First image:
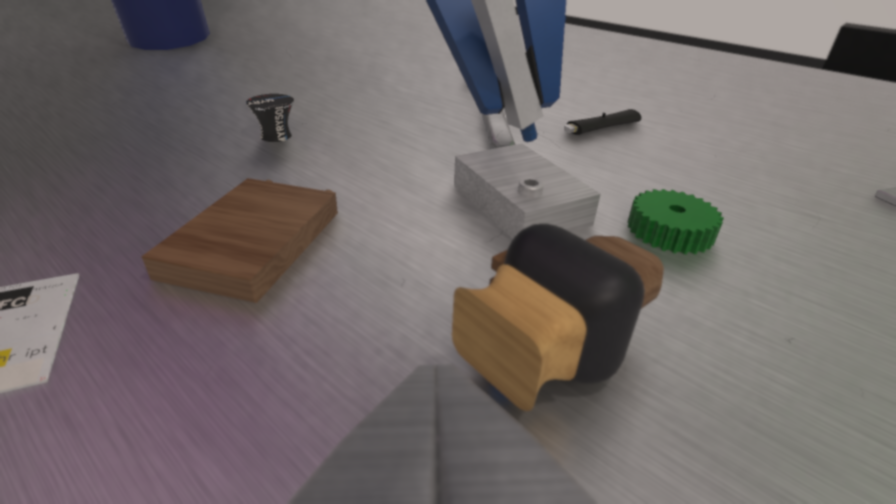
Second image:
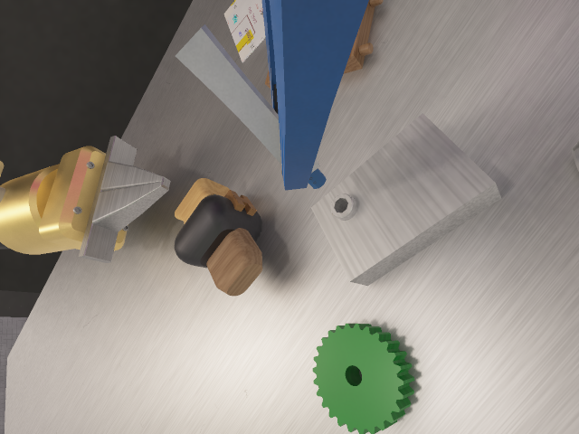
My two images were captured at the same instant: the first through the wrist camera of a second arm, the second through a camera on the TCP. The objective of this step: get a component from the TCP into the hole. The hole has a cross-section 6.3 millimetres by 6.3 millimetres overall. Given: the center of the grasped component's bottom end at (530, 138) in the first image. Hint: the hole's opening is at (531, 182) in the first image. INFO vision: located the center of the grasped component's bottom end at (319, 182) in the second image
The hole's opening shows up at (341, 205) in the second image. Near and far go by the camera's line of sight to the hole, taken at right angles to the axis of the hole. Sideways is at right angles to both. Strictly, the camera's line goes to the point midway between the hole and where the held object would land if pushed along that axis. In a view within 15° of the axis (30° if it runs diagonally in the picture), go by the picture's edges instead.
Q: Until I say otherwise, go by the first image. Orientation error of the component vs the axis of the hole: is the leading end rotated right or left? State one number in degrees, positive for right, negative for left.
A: 20

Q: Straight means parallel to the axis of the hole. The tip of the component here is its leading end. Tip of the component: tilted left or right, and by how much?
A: Right by 20°

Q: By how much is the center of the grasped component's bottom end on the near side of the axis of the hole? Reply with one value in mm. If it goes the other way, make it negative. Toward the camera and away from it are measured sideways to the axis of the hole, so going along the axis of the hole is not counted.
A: -2

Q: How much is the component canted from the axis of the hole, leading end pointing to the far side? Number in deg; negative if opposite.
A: 8

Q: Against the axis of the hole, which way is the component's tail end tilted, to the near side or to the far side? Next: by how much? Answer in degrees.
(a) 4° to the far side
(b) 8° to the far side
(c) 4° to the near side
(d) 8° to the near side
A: d

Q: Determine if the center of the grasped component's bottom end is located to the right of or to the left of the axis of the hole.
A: left

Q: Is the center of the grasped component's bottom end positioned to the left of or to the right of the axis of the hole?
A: left
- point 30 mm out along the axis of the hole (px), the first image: (541, 113)
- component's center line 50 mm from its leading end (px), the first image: (496, 14)
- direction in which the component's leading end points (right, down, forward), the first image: [0.34, 0.73, 0.59]
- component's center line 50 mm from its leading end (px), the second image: (218, 70)
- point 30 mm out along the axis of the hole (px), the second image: (297, 179)
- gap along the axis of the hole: 19 mm
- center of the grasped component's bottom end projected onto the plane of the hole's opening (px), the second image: (345, 198)
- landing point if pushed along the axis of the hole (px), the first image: (525, 180)

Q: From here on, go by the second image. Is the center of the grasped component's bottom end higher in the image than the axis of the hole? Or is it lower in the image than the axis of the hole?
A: higher

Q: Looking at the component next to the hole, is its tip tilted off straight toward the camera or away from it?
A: Its tip is tilted off toward the camera.

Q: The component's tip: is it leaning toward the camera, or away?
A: toward
